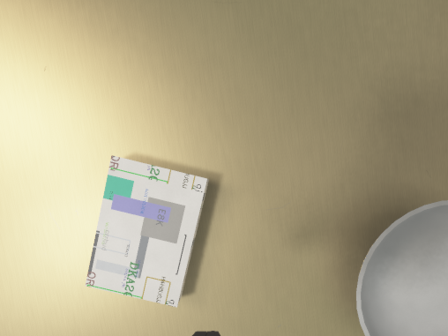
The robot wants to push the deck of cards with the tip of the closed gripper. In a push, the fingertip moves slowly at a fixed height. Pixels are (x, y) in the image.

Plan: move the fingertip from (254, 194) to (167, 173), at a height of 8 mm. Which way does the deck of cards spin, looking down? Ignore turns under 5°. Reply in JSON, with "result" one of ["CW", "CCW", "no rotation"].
{"result": "CCW"}
